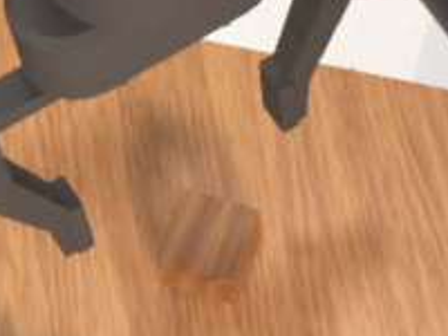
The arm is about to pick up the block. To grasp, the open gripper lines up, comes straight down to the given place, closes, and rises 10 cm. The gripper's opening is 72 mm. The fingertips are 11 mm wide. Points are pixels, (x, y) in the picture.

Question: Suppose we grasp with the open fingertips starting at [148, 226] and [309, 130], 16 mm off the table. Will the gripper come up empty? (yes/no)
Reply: yes
